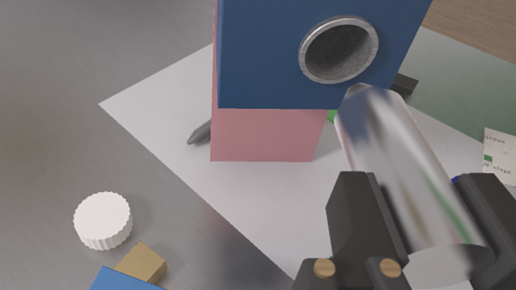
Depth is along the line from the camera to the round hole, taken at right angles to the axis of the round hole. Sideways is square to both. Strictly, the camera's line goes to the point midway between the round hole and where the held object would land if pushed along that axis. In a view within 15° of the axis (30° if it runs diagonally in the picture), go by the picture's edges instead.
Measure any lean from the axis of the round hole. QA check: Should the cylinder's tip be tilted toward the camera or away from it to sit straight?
The tip should be tilted 3° toward the camera.

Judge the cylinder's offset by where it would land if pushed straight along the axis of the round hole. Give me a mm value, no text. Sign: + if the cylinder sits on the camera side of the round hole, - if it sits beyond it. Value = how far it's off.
1.3

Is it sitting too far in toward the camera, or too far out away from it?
Too far in toward the camera

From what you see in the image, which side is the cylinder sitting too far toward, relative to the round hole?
The right
